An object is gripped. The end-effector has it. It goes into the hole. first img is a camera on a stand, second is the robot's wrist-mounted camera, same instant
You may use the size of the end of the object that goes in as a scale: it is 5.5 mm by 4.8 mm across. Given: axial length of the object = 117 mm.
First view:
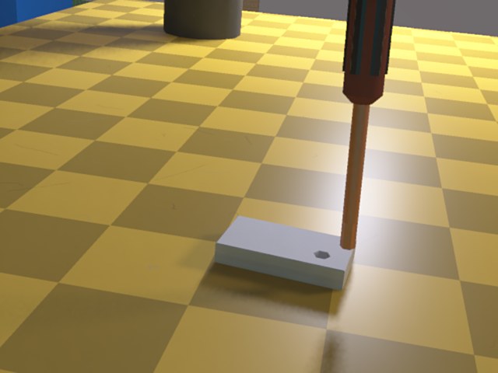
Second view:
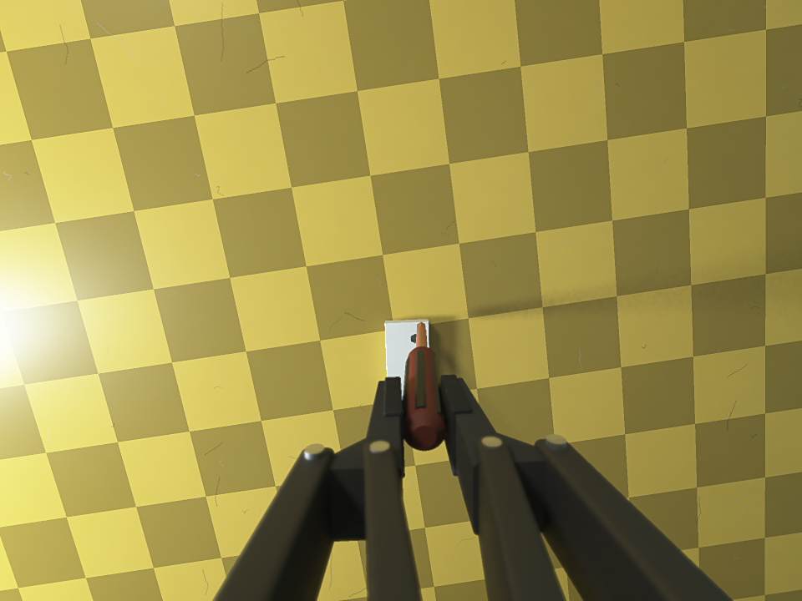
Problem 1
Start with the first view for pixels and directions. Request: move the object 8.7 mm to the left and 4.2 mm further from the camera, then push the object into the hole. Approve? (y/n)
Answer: No. Swing the object's tail end 2 degrees to the right and 4 degrees nearer to the camera, pivoting on its leading end. Then make that move, and guide it straight in.

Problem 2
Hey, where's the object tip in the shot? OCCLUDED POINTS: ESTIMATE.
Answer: (347, 247)

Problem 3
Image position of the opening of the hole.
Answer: (321, 254)

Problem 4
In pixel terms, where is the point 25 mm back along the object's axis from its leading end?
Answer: (354, 180)

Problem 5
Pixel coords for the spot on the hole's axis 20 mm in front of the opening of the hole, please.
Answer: (328, 205)

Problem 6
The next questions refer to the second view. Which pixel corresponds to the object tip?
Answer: (421, 326)

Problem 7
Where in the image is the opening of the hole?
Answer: (415, 338)

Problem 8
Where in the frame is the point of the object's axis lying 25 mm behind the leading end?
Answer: (421, 339)

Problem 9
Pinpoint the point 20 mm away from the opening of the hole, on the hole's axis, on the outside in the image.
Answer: (417, 348)

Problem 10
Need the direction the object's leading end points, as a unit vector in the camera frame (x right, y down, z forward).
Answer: [0.04, -0.21, 0.98]

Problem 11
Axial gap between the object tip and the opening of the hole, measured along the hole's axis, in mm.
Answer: 6.7 mm

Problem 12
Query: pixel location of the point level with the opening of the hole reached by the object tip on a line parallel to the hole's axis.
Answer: (420, 323)

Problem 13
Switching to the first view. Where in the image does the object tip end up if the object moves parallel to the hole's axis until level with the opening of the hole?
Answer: (344, 264)
